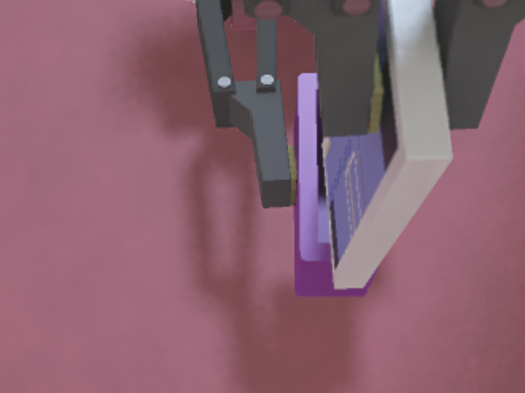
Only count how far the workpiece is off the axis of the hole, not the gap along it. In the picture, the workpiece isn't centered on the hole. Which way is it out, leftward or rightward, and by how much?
Rightward, 4 mm
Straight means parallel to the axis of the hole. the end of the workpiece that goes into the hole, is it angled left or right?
left
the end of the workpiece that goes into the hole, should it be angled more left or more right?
right
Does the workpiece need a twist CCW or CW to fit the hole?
It needs a 3.4° twist CW.
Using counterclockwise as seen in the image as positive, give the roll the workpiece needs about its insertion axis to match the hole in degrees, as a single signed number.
-3.4
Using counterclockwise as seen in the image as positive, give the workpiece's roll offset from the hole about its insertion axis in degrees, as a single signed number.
3.4
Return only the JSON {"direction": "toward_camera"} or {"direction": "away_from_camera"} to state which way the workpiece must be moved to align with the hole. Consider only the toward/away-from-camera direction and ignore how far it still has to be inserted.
{"direction": "away_from_camera"}
